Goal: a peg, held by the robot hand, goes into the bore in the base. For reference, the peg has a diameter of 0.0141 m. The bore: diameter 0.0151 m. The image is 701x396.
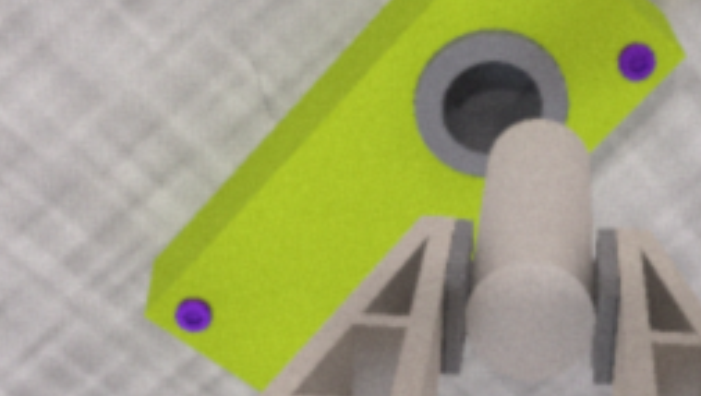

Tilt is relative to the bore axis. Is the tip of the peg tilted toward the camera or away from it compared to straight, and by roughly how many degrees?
Away from the camera, 9°
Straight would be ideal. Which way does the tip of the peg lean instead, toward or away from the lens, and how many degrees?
Away from the lens, 9°
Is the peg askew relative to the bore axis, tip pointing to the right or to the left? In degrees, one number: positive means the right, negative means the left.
6
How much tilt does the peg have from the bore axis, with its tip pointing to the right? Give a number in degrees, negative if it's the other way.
6
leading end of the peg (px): [539, 168]
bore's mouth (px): [492, 108]
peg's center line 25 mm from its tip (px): [535, 236]
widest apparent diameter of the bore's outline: 101 px
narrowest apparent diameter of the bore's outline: 93 px
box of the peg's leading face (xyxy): [488, 119, 590, 216]
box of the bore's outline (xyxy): [441, 61, 542, 154]
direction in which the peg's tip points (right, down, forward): [0.01, -0.42, 0.91]
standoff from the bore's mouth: 22.9 mm
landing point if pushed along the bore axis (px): [520, 101]
